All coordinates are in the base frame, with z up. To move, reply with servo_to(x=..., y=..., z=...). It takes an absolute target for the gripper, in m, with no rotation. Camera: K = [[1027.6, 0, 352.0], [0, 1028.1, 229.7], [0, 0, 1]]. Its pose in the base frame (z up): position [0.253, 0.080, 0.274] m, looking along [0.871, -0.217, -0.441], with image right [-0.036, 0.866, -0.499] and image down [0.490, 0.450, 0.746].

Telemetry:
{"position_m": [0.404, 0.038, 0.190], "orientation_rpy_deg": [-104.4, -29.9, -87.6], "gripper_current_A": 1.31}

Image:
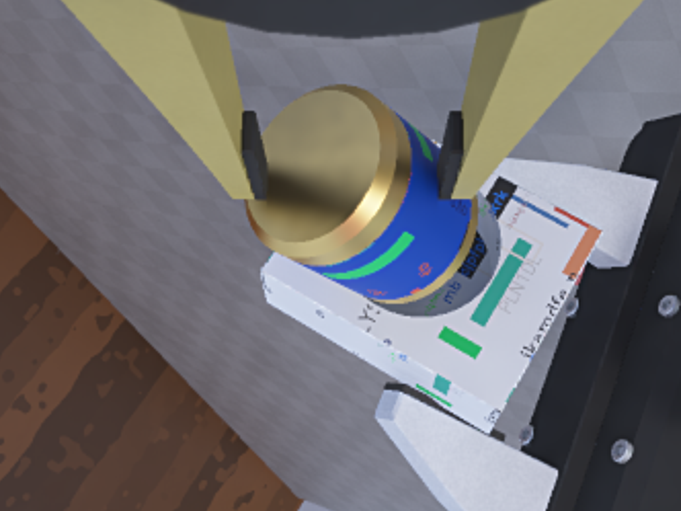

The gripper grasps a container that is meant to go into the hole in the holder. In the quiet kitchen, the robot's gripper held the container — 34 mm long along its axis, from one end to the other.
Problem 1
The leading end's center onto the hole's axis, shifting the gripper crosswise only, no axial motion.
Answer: servo_to(x=0.404, y=0.039, z=0.188)
